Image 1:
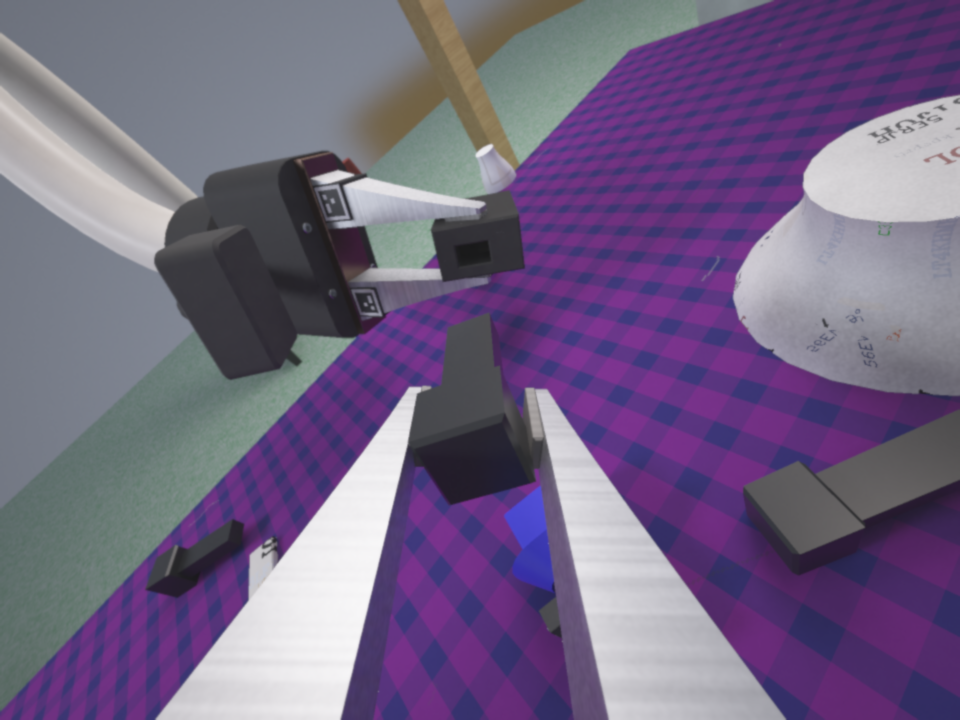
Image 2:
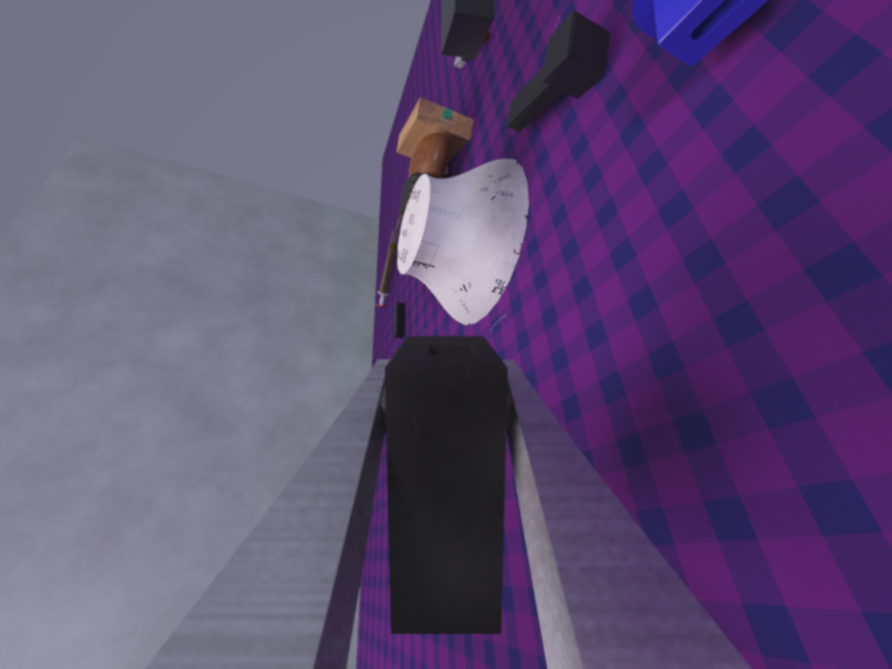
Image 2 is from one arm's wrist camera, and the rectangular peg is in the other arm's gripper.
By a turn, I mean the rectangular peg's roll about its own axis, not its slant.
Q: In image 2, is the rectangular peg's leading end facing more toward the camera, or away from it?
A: Toward
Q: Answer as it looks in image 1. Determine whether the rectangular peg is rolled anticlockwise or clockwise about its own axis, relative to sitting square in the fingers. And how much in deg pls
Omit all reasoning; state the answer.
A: Anticlockwise, 22°
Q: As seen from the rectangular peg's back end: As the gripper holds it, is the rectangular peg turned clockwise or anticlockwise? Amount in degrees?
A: Anticlockwise, 22°
